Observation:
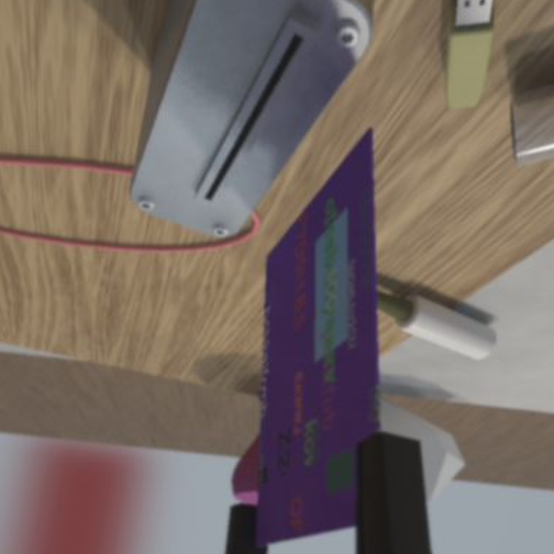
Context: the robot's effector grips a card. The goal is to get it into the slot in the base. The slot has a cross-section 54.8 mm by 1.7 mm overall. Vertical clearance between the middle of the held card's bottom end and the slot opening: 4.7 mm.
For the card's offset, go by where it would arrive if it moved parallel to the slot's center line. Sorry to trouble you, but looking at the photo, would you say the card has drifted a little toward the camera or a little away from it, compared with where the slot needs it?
away
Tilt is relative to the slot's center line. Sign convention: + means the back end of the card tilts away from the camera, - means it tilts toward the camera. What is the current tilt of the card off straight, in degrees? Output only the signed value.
-2
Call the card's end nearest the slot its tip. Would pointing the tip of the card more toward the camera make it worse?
No
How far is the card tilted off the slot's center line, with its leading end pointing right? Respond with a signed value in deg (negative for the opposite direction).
-4
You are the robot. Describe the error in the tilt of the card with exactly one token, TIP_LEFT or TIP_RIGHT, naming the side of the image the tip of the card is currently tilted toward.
TIP_LEFT
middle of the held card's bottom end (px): (311, 201)
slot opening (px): (245, 132)
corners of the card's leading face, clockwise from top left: (365, 130), (369, 132), (270, 254), (268, 253)
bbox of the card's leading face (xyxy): [268, 130, 369, 254]
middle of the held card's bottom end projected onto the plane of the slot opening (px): (312, 186)
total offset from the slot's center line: 23 mm
